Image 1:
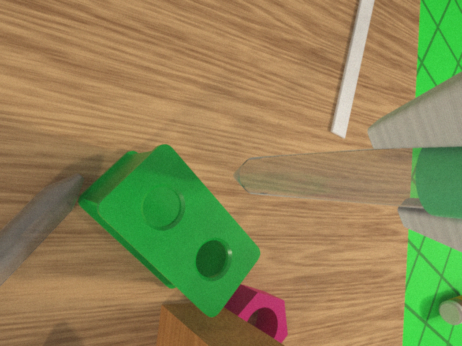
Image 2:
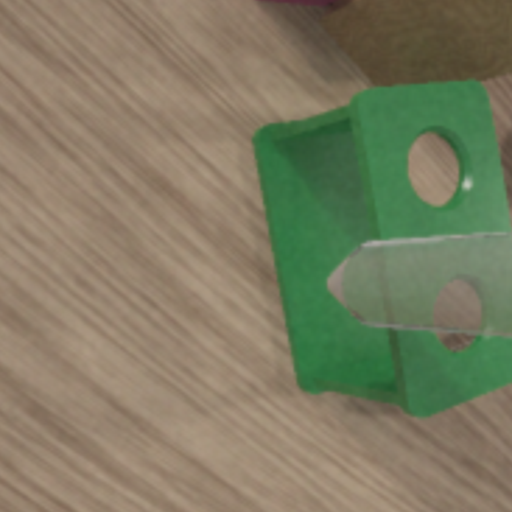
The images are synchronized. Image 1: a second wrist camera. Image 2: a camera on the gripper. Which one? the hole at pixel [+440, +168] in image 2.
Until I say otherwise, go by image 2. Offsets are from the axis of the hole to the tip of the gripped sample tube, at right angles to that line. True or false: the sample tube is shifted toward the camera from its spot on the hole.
True
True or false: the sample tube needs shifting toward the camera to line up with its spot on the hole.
False
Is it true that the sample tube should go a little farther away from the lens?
Yes
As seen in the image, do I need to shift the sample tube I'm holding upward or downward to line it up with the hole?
upward
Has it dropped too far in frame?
Yes
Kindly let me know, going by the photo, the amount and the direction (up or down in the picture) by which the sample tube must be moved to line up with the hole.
Up, 22.2 mm
